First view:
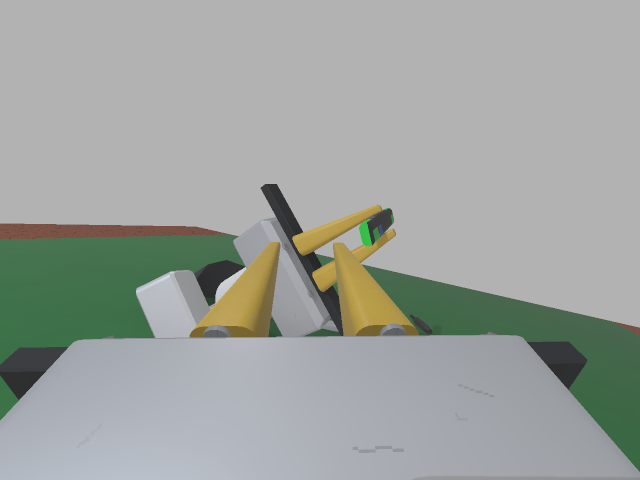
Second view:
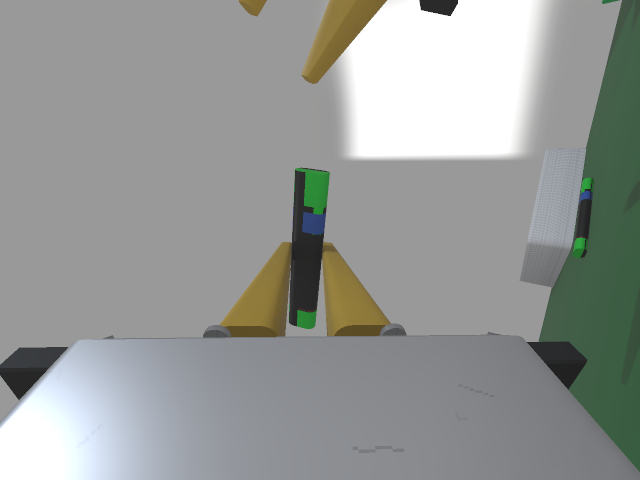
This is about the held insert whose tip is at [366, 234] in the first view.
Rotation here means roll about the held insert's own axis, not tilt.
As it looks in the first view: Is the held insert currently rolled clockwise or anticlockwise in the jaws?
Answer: clockwise
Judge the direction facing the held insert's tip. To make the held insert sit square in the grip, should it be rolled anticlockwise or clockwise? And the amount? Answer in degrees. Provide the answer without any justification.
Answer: anticlockwise, 18°
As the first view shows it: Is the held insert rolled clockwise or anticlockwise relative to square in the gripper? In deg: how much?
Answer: clockwise, 18°
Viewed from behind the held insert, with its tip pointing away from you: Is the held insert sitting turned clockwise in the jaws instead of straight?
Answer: no
